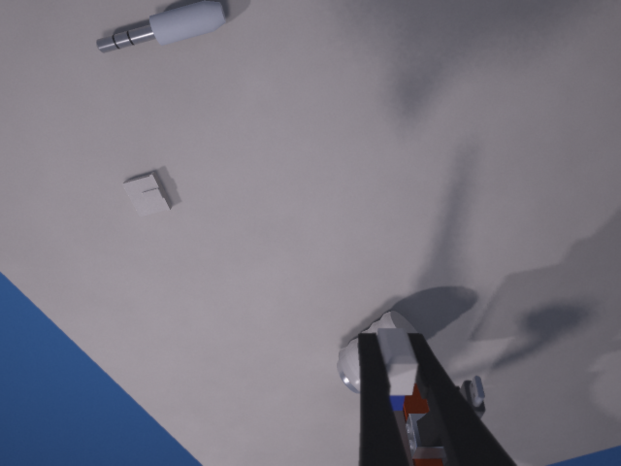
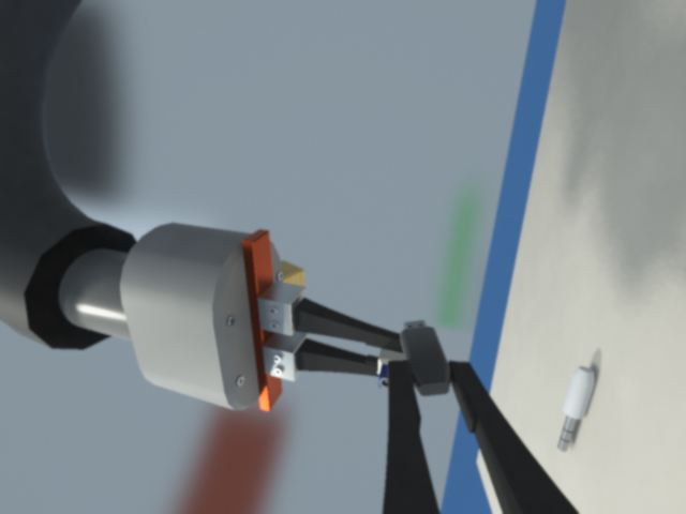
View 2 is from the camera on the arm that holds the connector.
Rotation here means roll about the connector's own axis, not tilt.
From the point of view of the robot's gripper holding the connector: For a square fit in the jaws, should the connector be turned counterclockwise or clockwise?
Clockwise
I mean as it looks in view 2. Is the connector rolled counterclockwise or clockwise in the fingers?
Counterclockwise
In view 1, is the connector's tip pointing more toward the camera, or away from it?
Toward
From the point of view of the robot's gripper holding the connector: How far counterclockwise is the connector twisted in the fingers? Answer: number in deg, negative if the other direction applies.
+9
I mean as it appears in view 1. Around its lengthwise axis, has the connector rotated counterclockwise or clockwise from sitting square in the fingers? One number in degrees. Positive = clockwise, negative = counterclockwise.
+9
